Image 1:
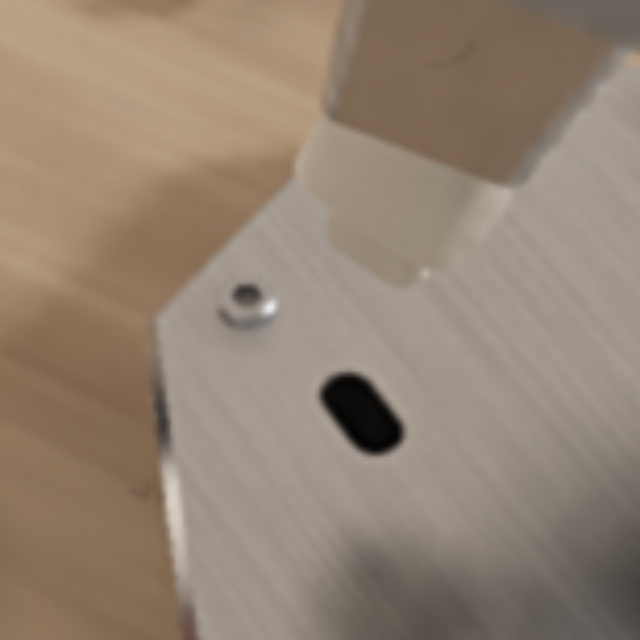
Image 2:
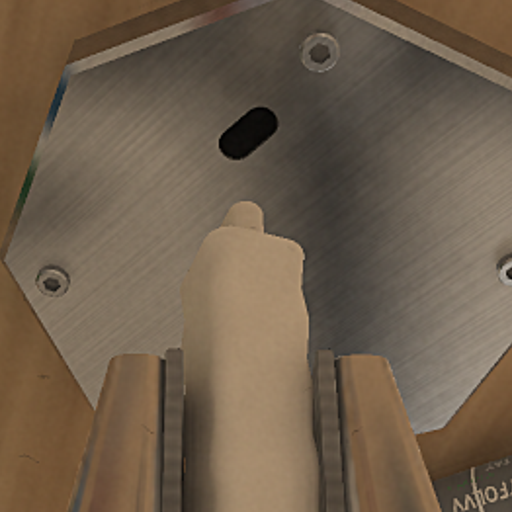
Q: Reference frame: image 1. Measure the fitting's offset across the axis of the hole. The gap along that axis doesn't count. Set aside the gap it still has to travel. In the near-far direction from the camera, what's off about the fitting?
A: It's too near the camera.
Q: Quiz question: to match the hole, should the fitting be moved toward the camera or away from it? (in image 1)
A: Away from it
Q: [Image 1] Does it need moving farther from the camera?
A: Yes.
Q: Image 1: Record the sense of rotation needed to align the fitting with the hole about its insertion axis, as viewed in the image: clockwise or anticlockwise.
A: clockwise
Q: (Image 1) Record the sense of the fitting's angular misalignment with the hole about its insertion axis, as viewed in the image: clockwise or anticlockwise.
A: anticlockwise
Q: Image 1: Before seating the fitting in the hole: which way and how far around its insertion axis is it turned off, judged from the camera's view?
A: counterclockwise 26°
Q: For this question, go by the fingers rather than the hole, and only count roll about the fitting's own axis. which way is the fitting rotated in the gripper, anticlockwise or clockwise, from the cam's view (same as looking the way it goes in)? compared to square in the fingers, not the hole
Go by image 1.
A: clockwise
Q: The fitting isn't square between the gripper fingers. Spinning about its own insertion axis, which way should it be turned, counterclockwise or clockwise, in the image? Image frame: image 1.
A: counterclockwise
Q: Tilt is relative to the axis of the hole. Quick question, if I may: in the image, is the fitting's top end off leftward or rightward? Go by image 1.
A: It is off 15° rightward.
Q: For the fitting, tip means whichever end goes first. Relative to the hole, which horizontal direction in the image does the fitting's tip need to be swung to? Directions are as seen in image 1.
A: Right
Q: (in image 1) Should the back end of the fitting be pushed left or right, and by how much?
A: Left, 15°
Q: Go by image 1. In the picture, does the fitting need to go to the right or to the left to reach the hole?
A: It needs to go to the left.
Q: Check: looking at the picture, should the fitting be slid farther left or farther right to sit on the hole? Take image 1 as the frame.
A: Farther left
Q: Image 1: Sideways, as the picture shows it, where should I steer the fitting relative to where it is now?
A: Further left
